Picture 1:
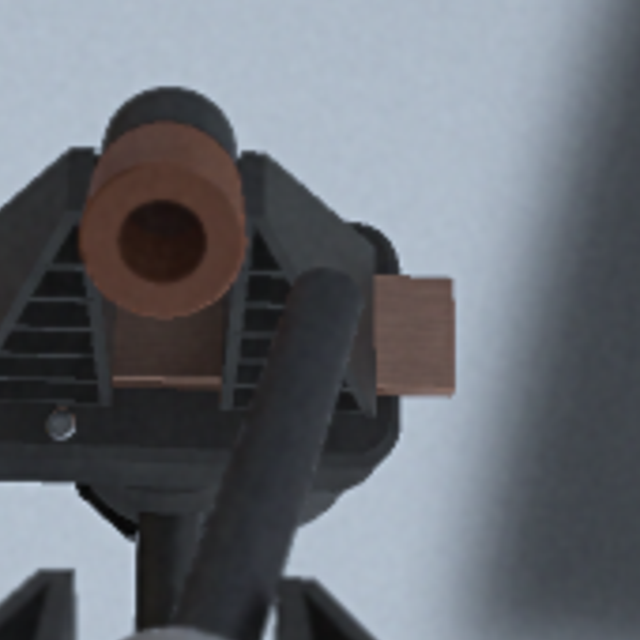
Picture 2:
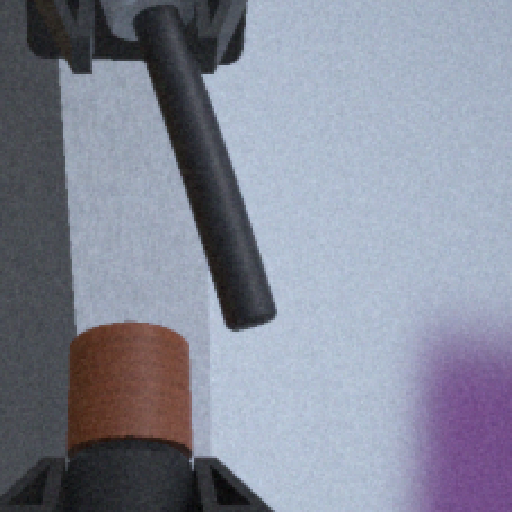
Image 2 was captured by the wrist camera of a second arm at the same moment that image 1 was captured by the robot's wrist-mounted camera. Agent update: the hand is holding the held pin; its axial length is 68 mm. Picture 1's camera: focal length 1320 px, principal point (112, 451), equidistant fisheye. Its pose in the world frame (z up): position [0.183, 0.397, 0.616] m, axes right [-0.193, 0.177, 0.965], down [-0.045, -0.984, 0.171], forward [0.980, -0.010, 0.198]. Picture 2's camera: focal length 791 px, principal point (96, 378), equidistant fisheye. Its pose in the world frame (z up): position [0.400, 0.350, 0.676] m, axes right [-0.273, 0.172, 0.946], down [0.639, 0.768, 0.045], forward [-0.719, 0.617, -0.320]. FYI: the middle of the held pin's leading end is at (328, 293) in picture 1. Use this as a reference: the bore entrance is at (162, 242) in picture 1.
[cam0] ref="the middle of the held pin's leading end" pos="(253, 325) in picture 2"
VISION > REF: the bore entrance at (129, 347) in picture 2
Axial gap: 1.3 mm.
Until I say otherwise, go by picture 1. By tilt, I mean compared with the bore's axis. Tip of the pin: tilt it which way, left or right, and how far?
16.7° to the left
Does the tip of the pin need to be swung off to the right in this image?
No.
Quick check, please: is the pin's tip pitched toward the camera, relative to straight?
Yes
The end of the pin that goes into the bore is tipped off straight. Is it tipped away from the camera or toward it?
toward
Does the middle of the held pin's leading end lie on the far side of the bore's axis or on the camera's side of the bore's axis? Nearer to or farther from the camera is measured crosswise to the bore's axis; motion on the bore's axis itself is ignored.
Far side
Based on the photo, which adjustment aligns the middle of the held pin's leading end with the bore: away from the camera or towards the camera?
Towards
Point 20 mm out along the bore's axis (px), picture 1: (156, 317)
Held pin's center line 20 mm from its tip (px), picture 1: (286, 423)
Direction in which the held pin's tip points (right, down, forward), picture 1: [0.31, -0.68, 0.66]
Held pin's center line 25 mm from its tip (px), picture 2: (203, 161)
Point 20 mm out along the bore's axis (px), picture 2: (128, 229)
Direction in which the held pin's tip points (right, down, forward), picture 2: [0.25, 0.96, -0.10]
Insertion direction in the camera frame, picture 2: [-0.01, 0.92, -0.38]
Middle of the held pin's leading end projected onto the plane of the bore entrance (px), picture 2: (253, 333)
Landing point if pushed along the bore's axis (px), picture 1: (327, 288)
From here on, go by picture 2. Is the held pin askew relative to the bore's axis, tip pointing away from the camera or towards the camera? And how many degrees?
18.2 deg away
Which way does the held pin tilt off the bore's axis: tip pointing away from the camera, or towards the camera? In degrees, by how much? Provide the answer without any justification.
18.2 deg away
